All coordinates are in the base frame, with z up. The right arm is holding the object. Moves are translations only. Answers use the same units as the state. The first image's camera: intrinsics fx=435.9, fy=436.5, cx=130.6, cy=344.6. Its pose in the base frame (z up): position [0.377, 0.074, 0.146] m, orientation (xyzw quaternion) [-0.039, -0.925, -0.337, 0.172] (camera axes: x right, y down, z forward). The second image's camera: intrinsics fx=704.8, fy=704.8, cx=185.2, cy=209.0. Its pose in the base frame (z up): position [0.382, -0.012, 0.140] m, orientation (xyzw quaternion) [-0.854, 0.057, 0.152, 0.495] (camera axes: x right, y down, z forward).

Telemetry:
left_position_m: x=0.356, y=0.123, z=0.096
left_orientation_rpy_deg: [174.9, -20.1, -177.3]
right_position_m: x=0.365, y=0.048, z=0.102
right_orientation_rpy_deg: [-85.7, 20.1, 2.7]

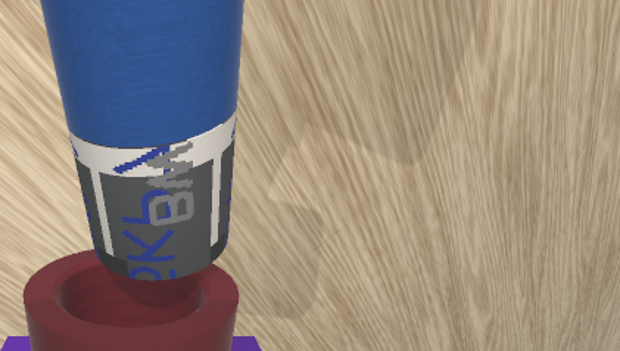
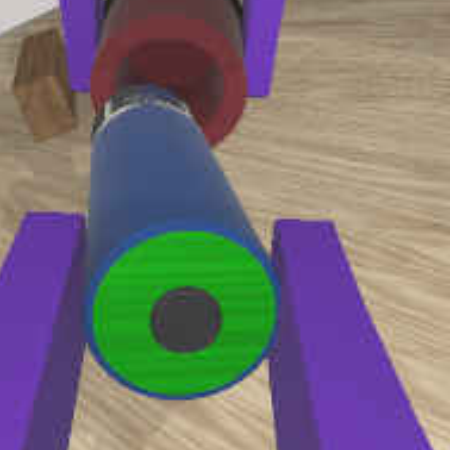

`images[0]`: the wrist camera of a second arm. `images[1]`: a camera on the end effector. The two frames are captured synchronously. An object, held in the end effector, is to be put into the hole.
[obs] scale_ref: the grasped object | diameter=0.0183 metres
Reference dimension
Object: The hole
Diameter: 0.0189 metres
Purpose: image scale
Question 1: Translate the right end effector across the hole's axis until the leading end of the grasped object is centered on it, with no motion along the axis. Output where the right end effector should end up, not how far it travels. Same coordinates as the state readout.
x=0.371, y=0.048, z=0.107
